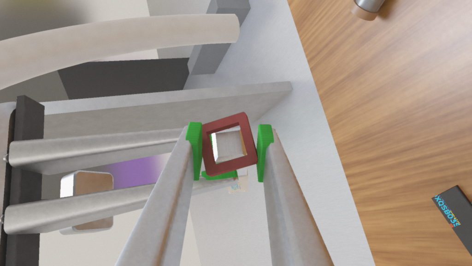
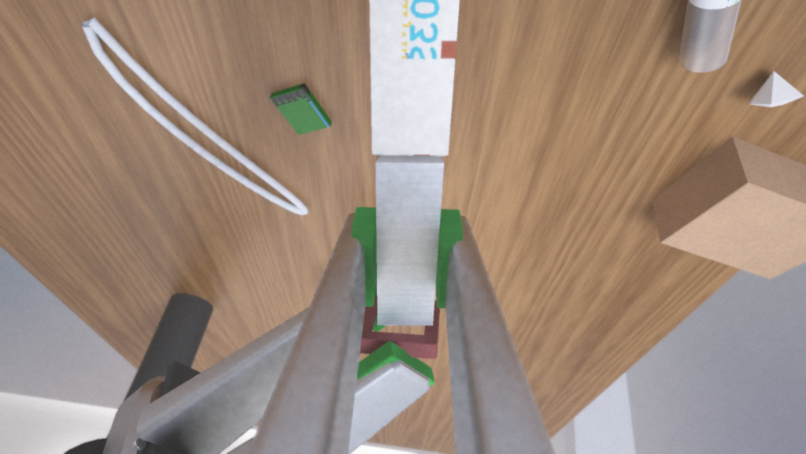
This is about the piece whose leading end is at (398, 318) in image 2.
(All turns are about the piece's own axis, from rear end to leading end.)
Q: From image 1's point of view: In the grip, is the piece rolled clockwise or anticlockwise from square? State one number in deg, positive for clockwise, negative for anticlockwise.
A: -15.2
